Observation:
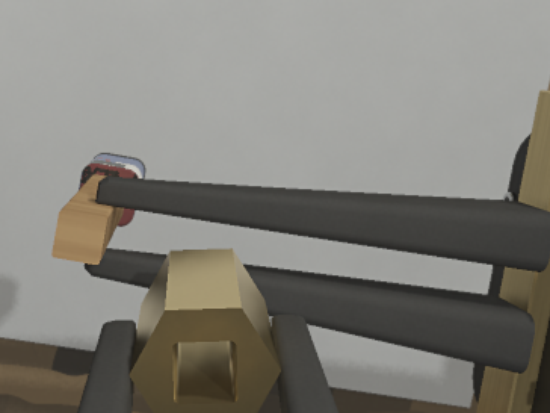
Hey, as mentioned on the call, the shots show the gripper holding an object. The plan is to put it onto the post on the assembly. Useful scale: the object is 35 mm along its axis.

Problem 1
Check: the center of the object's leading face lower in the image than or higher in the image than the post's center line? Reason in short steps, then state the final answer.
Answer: Leading end at (202, 301), post at (79, 237)
Gap along the axis ≈ 4.4 mm
Pushed straight on, it lands at (202, 295)
Its miss has a component of 58.1 px toward the bottom of the picture
Scale that way ≈ 5.09 px/mm
Offset = 58.1 / 5.09 = 11.4 mm
Final answer: Lower
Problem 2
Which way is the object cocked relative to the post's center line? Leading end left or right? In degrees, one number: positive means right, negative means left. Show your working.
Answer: Leading end at (202, 301)
30 mm back along its center line: (204, 360)
If it were straight, that would be at (204, 347)
The difference has a component of 0.2 px right
At about 6.27 px/mm, that's 0.2 / 6.27 = 0.0 mm
Its tail end leans asin(0.0 / 30) = 0° that way
Final answer: 0
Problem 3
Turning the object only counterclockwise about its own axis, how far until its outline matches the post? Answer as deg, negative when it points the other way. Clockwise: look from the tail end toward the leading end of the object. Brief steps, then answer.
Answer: Across its leading end, its midline runs from (145, 302) to (260, 299)
Matched to the post, that would run from (145, 291) to (259, 310)
So it's rolled about 12° counterclockwise
Final answer: -12
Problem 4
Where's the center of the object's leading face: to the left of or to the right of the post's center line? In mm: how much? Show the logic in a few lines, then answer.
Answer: Leading end at (202, 301), post at (79, 237)
Gap along the axis ≈ 4.4 mm
Pushed straight on, it lands at (202, 295)
Its miss has a component of 123.3 px right
Scale that way ≈ 5.13 px/mm
Offset = 123.3 / 5.13 = 24.0 mm
Final answer: 24.0 mm right
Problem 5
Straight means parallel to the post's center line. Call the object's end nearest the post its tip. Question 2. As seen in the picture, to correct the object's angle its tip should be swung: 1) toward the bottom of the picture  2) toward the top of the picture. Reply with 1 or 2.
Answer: 1
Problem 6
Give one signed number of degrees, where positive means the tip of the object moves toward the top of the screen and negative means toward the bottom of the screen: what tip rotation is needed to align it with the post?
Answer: -4
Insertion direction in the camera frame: [0.00, -0.05, 1.00]
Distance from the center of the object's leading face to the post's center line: 26.6 mm
